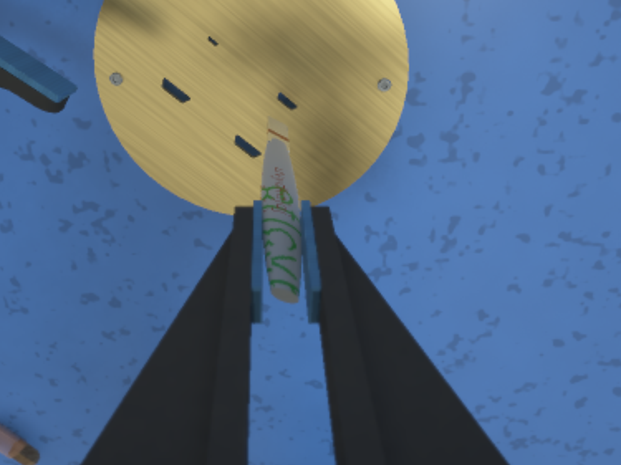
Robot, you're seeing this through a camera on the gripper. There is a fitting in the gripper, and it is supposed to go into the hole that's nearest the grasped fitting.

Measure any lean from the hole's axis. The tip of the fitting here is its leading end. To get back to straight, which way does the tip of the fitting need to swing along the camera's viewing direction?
Away from the camera
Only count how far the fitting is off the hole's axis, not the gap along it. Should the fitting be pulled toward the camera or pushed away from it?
pulled
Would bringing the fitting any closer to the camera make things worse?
No
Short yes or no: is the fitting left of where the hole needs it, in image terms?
Yes
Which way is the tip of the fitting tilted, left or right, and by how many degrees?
Left, 6 degrees
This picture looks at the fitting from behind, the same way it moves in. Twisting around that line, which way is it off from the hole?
Counterclockwise.
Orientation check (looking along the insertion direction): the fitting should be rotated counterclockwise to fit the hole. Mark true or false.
False
